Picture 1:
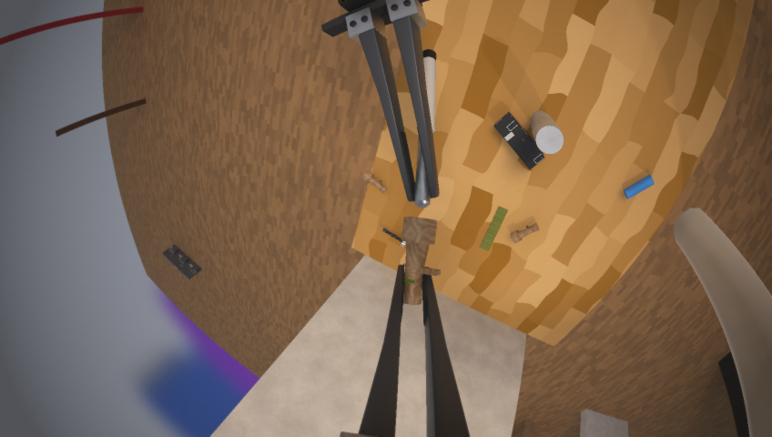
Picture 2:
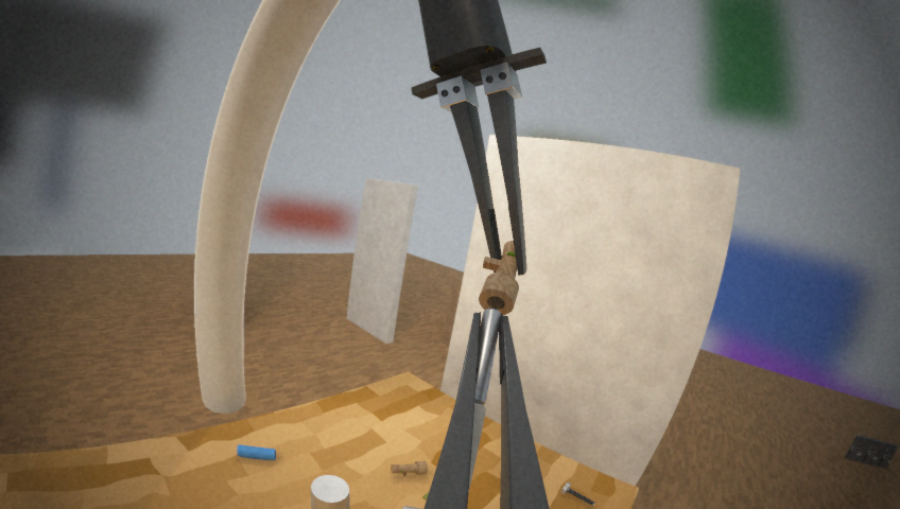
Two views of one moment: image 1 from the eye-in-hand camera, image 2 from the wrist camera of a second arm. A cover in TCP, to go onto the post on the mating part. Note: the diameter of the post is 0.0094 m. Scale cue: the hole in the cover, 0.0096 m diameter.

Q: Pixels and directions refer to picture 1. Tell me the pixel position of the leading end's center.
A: (420, 218)
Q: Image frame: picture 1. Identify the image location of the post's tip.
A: (421, 206)
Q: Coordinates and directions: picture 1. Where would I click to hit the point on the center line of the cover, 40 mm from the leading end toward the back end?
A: (411, 287)
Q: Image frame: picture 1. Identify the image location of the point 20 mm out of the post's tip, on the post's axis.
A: (419, 240)
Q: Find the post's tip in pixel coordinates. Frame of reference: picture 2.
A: (492, 310)
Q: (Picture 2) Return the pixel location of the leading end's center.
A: (496, 302)
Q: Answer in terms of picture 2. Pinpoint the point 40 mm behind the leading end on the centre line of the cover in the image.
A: (511, 257)
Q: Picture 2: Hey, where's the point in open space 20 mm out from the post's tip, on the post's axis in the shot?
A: (498, 279)
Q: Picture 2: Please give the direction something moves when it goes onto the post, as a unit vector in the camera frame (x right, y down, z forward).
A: [-0.22, 0.76, -0.61]
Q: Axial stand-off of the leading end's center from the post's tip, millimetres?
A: 6 mm
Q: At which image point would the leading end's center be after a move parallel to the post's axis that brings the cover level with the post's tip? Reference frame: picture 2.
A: (494, 313)
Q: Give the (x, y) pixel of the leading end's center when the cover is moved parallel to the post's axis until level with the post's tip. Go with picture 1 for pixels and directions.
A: (421, 207)
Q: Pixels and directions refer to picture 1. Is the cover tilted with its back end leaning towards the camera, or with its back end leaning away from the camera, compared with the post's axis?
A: Away
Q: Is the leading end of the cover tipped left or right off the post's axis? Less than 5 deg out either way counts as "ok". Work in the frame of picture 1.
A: ok
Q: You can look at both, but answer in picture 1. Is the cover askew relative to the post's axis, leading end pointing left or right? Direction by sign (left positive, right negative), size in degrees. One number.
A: -3
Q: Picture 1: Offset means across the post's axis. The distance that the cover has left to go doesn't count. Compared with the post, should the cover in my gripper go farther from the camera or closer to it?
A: It should go closer to the camera.
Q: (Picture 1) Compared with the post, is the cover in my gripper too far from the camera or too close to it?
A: It's too far from the camera.
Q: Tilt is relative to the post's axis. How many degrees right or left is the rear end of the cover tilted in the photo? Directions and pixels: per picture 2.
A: 7° right.
